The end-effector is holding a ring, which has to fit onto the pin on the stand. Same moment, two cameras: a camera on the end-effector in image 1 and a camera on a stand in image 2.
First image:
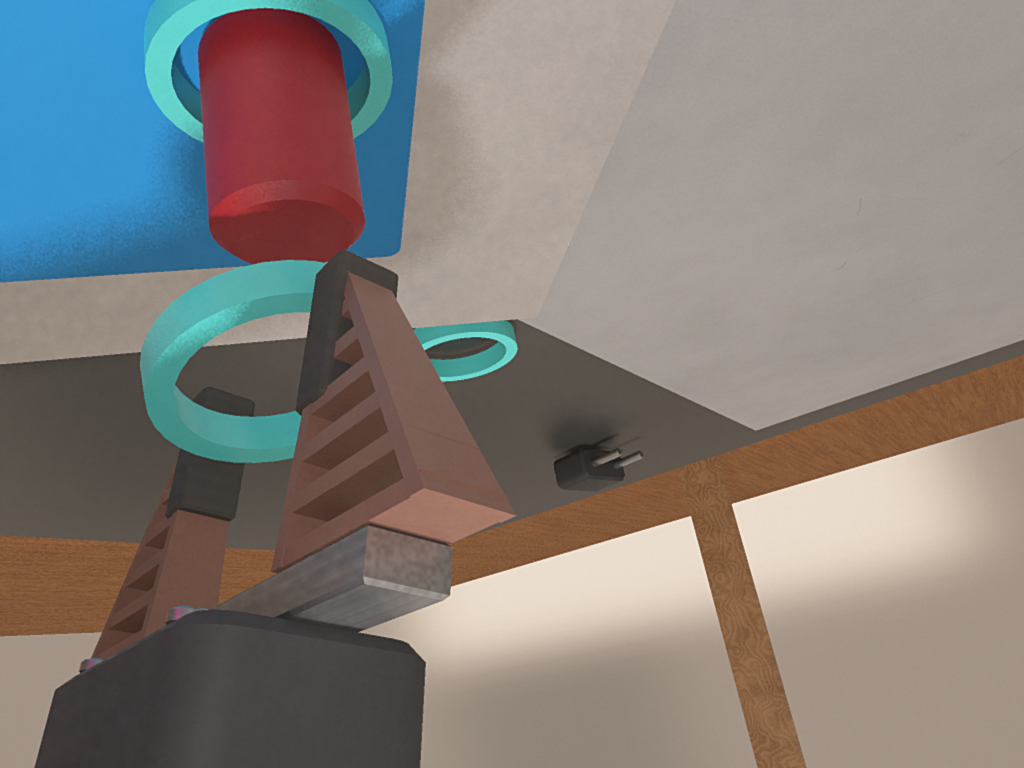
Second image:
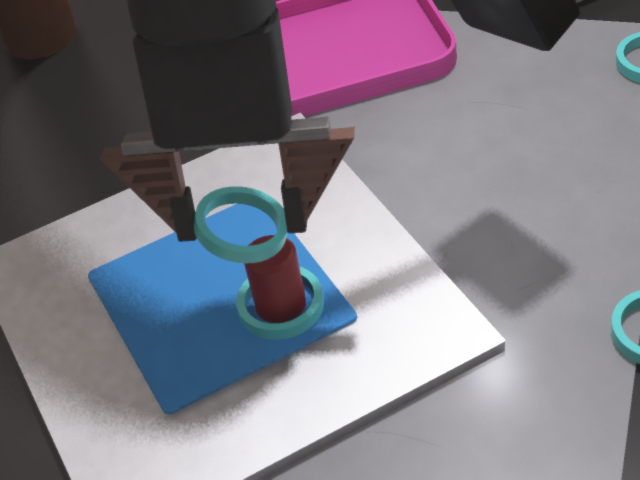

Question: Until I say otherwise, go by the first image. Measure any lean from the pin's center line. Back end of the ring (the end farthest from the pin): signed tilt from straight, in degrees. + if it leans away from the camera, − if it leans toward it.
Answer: -16°

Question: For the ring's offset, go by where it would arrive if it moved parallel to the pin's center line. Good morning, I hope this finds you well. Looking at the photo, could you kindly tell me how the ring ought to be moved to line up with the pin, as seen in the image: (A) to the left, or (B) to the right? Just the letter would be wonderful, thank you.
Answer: B

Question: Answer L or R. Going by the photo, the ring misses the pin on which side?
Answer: L

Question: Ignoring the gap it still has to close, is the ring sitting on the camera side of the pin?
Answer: No

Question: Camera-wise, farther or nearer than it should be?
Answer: Farther

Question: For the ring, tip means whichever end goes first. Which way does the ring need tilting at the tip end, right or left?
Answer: Right

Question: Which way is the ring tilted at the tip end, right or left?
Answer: Left

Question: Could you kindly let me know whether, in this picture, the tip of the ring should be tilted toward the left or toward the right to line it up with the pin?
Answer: The tip should be tilted toward the right.
